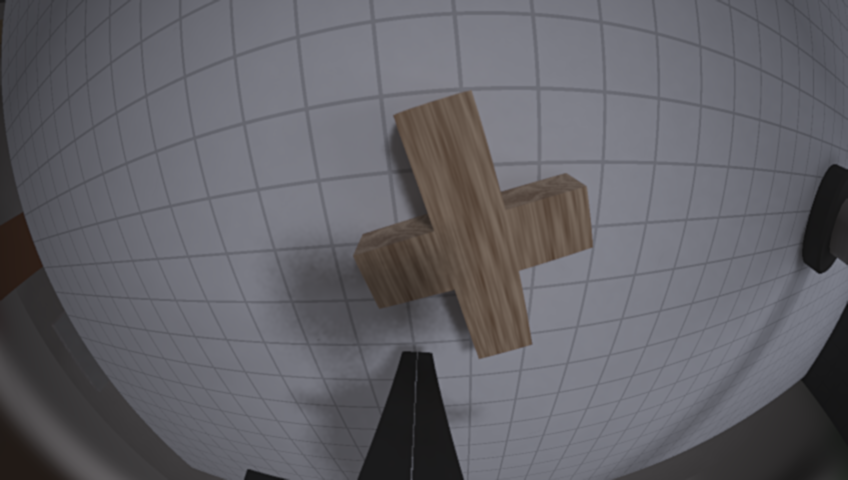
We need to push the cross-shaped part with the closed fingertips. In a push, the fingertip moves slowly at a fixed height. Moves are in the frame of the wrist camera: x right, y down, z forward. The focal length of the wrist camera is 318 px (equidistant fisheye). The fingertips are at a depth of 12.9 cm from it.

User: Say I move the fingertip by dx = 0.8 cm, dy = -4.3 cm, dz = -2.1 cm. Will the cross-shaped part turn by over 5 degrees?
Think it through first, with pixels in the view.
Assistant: The push goes from [417, 354] to [439, 257].
In the view, it goes mostly up.
The center of mass is at [475, 240]. Projected to the push's height, it's at [477, 245].
The push's line passes left of the center of mass.
Pushing up, left of the center of mass, turns it clockwise.
Answer: Yes.
